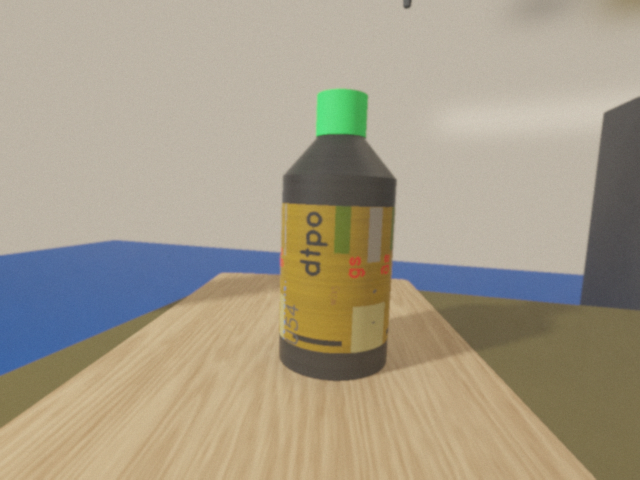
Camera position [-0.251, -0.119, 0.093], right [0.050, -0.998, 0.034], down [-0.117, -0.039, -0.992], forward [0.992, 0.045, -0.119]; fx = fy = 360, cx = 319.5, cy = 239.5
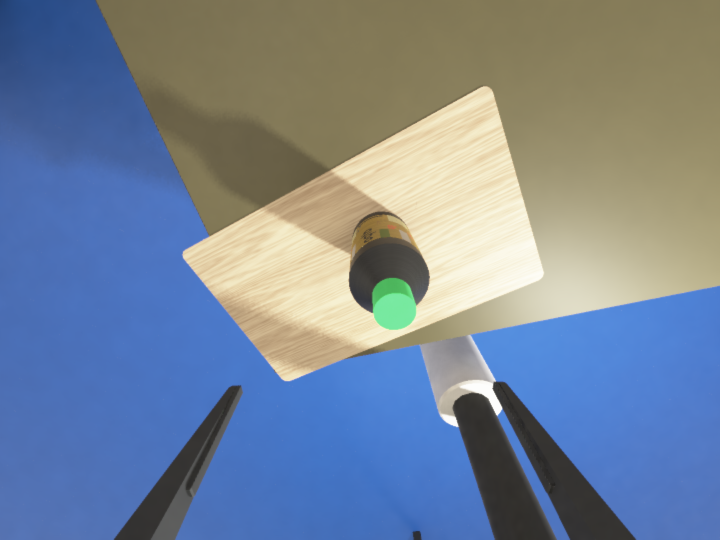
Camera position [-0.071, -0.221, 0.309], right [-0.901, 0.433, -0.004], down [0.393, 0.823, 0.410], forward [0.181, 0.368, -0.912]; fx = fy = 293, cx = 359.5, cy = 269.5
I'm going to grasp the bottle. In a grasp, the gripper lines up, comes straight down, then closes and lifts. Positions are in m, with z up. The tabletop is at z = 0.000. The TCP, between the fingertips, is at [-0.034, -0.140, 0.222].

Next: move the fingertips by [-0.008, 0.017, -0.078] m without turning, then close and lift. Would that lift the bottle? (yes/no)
yes

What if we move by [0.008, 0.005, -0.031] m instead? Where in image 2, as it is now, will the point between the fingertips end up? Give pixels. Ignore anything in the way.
[354, 350]

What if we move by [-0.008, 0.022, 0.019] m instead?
[415, 462]

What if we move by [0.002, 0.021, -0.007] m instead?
[382, 408]

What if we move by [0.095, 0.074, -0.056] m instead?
[290, 438]

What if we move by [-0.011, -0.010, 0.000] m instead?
[381, 359]

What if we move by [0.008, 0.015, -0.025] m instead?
[364, 373]

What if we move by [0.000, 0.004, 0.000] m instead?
[371, 393]

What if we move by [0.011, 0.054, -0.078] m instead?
[382, 357]
